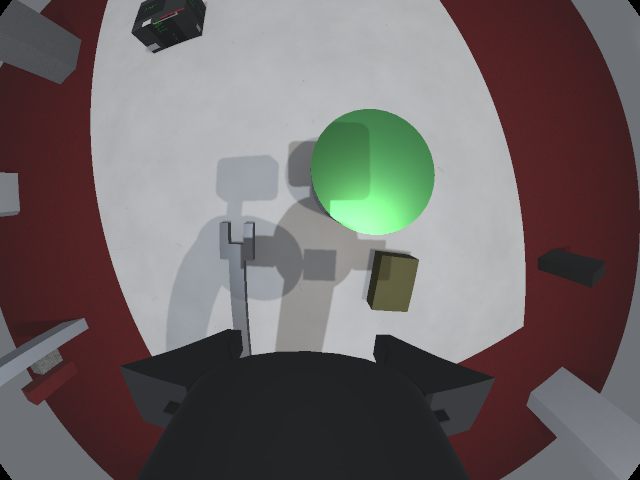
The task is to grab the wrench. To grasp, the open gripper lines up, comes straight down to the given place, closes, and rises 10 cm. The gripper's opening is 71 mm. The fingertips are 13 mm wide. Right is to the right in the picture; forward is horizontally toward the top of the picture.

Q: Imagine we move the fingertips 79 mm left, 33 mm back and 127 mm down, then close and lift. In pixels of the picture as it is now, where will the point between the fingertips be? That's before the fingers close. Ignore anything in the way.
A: [238, 305]

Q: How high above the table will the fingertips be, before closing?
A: 5 mm

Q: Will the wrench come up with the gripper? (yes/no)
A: yes
